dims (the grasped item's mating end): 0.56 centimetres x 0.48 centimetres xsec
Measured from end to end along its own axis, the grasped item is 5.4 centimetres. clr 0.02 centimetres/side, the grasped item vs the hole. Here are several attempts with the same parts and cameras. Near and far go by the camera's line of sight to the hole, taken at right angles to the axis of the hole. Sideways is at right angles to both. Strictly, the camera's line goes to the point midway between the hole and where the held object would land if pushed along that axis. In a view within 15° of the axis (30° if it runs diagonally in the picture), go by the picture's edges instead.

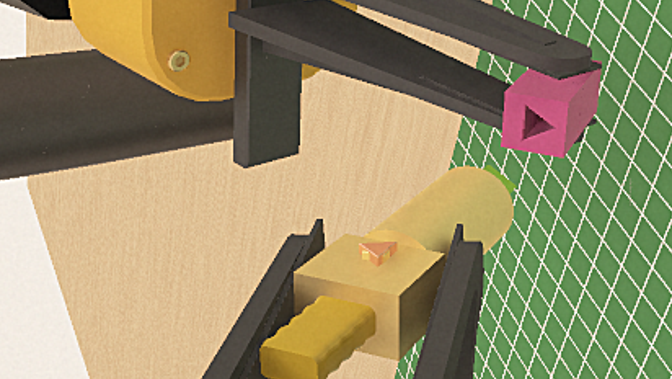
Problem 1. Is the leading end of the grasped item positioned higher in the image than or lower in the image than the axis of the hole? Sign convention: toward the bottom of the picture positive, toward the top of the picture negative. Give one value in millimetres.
2.4
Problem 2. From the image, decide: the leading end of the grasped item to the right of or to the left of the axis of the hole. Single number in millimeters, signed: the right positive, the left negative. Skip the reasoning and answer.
0.0

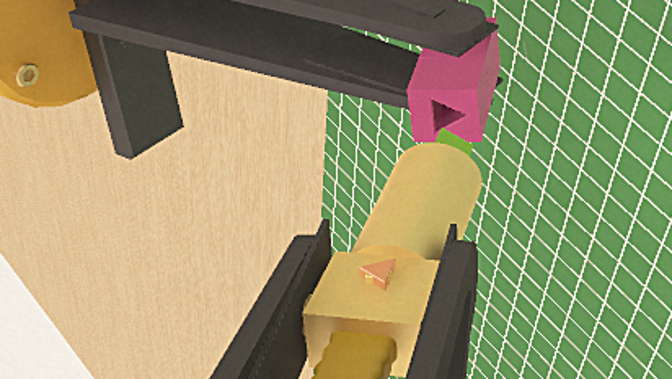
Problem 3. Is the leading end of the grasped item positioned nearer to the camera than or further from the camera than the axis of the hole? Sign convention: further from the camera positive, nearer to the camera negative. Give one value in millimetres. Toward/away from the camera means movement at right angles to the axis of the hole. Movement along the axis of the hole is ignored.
-2.2
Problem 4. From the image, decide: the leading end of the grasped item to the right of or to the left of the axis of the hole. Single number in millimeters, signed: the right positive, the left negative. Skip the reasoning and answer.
2.5

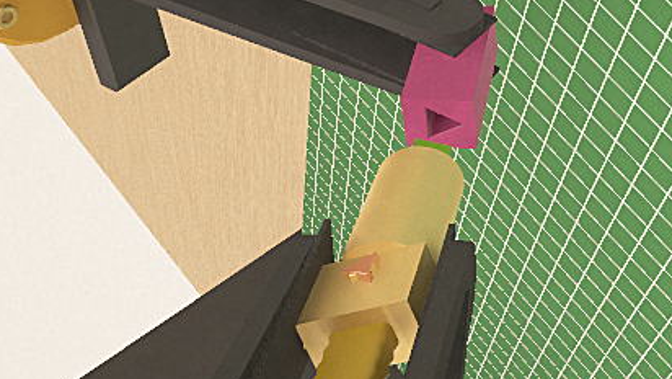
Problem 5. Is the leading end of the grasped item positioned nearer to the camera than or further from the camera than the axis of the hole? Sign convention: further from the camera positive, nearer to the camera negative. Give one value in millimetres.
1.7
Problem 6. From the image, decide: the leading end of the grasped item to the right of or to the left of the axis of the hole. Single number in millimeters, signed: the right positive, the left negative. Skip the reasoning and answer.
-0.1

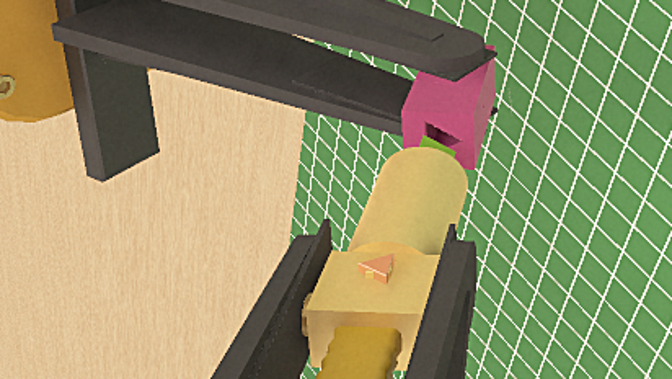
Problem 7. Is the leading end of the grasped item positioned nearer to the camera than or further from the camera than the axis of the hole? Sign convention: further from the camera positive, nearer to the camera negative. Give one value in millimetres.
0.0
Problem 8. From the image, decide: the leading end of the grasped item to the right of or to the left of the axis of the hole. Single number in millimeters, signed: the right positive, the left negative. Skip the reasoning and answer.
0.0

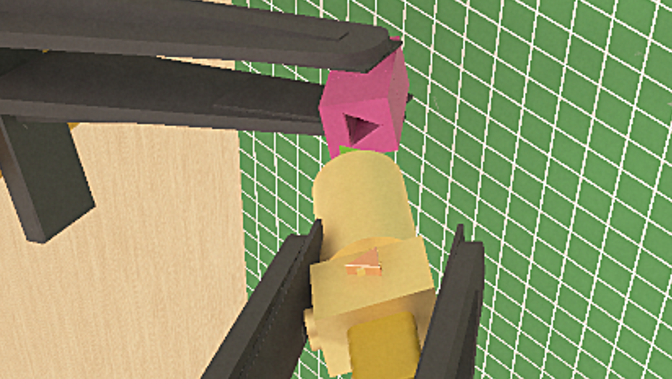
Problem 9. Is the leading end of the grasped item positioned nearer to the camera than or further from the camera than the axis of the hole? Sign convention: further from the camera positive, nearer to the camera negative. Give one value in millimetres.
-2.8
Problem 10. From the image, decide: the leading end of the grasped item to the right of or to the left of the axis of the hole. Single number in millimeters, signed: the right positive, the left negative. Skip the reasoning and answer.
0.2

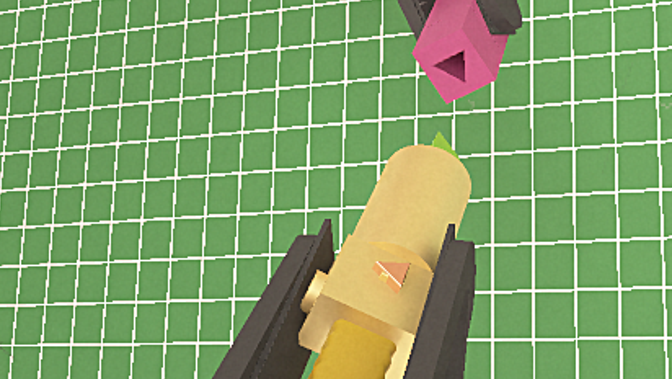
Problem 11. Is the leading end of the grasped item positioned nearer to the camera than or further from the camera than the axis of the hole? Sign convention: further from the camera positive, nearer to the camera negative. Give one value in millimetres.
1.3
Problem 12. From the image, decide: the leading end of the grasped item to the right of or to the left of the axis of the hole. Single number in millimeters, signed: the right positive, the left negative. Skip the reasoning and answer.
2.4

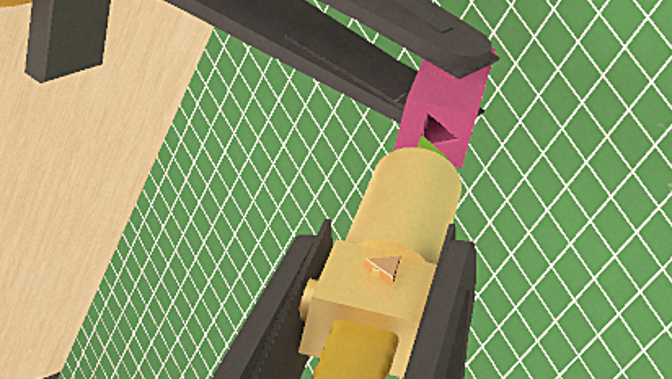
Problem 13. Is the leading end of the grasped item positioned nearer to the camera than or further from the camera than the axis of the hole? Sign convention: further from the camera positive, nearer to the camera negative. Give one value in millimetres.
0.1

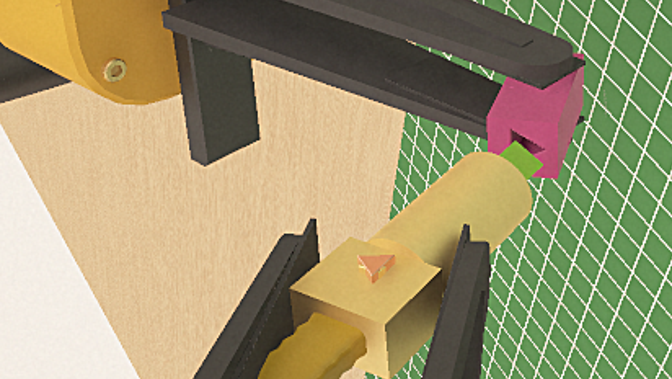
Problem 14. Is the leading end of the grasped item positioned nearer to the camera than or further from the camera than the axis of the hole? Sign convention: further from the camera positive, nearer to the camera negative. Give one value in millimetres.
-1.6
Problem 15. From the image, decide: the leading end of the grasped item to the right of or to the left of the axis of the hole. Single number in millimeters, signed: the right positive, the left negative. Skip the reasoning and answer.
1.0
